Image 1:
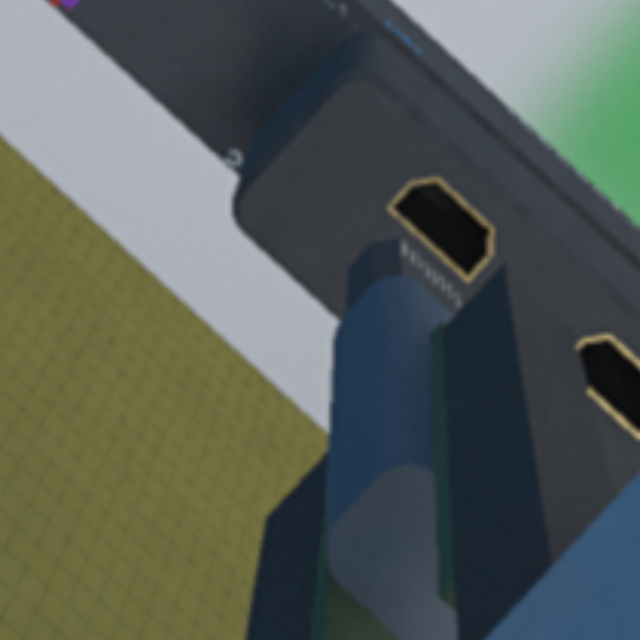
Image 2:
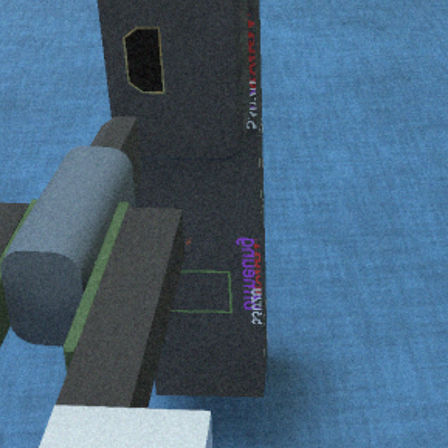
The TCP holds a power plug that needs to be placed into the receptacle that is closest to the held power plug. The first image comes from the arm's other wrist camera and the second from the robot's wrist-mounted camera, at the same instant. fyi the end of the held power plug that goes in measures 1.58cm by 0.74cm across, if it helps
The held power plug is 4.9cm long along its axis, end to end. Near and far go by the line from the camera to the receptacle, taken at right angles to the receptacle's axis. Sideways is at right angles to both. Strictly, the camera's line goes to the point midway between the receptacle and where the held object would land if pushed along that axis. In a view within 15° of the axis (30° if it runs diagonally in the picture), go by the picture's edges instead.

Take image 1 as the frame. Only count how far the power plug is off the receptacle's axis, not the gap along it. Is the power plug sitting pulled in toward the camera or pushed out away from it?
Pulled in toward the camera, 5.2 mm.
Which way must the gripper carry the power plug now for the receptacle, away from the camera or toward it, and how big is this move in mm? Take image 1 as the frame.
Away from the camera, 5.2 mm.
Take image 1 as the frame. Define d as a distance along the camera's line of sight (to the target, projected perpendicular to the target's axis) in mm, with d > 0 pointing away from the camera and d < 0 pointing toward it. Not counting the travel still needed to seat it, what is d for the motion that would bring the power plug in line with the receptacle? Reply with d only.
5.2
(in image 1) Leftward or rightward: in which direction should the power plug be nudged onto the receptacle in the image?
Rightward
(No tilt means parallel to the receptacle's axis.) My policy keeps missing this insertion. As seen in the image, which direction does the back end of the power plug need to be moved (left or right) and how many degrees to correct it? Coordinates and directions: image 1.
Left, 2 degrees
